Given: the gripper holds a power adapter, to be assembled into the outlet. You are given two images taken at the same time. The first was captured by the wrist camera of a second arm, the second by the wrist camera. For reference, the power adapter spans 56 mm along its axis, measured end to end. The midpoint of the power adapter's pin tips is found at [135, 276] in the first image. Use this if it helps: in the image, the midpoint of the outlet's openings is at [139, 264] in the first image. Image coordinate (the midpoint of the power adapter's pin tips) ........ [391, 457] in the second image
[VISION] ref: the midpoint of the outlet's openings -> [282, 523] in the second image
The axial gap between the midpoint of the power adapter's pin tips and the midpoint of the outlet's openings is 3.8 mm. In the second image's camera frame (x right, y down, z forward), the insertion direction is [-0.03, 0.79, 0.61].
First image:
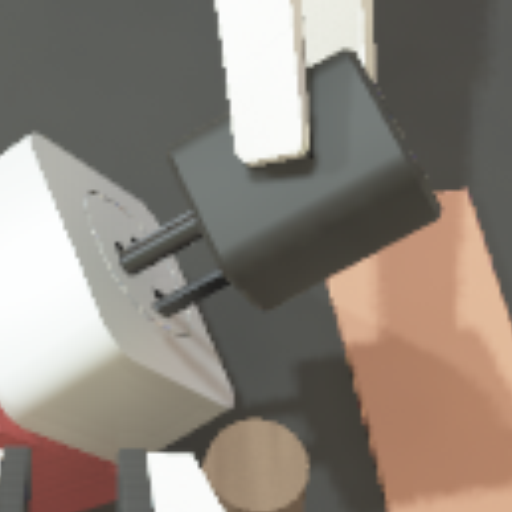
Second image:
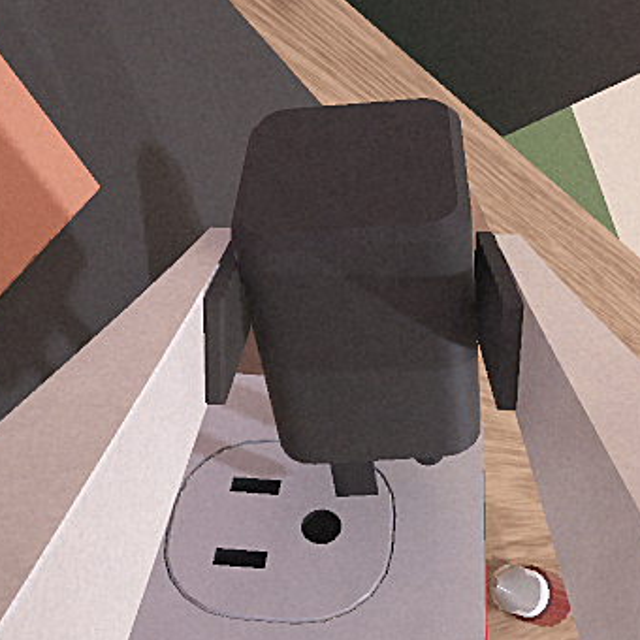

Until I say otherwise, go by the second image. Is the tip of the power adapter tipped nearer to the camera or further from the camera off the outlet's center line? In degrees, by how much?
nearer, 1 deg
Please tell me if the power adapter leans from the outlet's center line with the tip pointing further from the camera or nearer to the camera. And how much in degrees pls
nearer, 1 deg
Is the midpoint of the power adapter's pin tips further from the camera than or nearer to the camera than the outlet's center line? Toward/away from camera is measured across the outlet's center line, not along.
further
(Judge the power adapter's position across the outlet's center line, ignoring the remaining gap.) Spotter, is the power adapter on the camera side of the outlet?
No
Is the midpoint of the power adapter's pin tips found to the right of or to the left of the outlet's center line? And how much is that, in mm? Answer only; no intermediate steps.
right, 16.6 mm
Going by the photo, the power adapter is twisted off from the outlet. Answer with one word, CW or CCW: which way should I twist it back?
CW
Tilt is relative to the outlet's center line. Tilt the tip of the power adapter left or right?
Left
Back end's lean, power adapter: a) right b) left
b
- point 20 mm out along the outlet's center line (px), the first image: [222, 211]
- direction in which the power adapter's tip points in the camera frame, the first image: [-0.85, 0.46, 0.25]
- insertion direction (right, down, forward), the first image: [-0.80, 0.48, 0.36]
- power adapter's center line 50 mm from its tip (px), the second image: [356, 197]
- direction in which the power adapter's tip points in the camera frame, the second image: [0.09, 0.79, 0.60]
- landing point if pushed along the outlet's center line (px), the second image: [390, 473]
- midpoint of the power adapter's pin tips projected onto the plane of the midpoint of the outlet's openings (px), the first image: [118, 286]
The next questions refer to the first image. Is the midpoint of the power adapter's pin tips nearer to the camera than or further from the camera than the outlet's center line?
nearer
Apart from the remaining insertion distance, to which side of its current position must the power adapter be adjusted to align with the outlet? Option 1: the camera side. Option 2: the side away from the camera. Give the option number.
2
